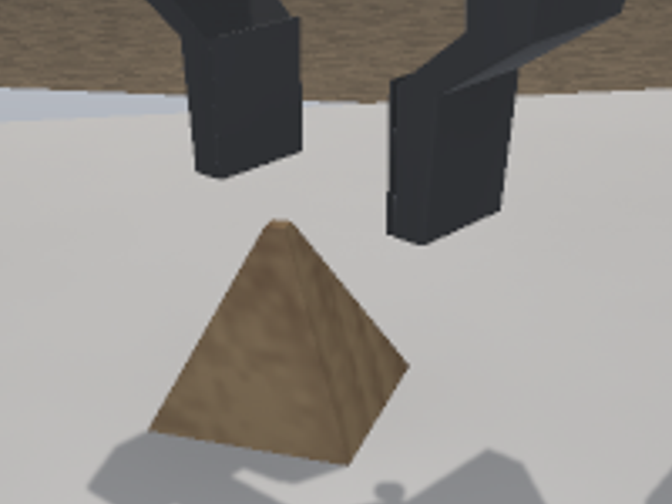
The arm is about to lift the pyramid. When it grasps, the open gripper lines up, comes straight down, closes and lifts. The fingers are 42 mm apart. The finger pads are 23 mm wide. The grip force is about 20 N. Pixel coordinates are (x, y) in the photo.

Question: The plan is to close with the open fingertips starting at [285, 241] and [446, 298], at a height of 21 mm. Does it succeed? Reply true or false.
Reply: false
